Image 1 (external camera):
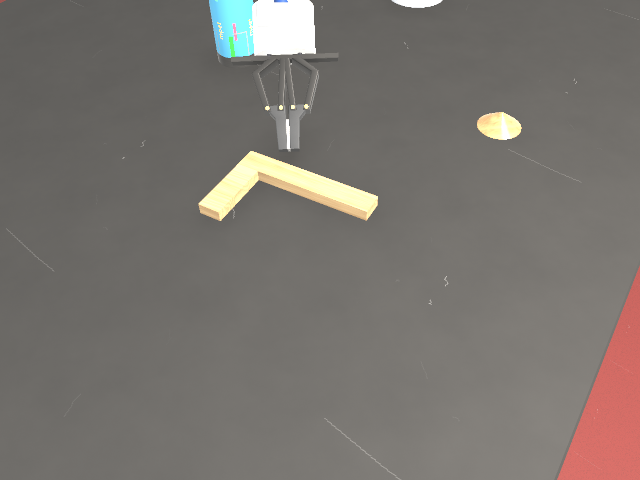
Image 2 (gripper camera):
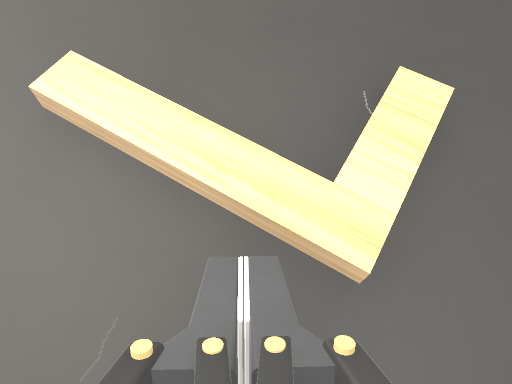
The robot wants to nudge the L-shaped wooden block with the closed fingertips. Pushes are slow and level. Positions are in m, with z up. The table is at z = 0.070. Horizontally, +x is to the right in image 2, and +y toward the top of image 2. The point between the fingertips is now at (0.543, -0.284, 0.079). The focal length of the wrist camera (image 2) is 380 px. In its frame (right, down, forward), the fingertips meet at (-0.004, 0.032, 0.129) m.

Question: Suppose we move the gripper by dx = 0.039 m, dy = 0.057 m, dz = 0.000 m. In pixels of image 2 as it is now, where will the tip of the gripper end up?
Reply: (339, 149)

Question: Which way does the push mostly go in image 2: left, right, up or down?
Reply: up

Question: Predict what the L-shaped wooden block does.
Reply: It slides, and turns counterclockwise by about 30° (seen from above).
